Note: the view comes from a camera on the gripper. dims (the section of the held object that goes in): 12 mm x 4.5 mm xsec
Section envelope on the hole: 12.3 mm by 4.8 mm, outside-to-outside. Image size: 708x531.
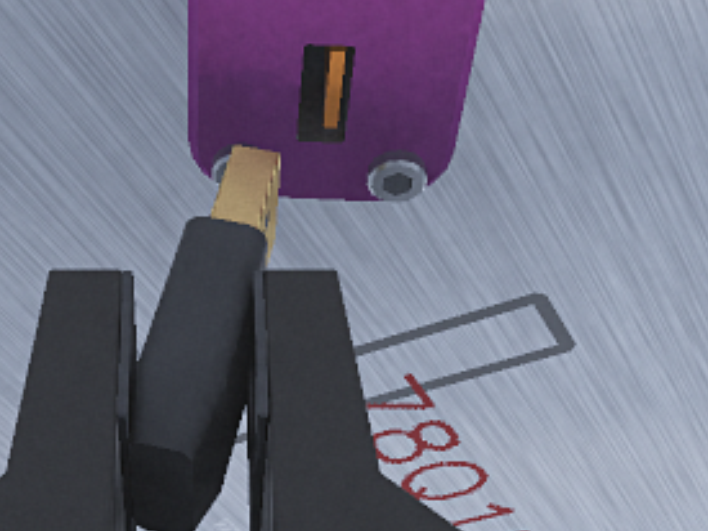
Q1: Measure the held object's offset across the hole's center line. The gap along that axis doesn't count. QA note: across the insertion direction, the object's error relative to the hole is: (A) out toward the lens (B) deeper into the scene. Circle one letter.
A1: B
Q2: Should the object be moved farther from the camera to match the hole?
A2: No
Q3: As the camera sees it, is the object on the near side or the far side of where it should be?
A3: the far side
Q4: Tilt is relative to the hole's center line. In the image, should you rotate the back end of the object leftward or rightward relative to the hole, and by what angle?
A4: Rightward, 10.6°
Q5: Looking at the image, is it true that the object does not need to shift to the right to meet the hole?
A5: No
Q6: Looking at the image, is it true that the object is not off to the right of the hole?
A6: Yes
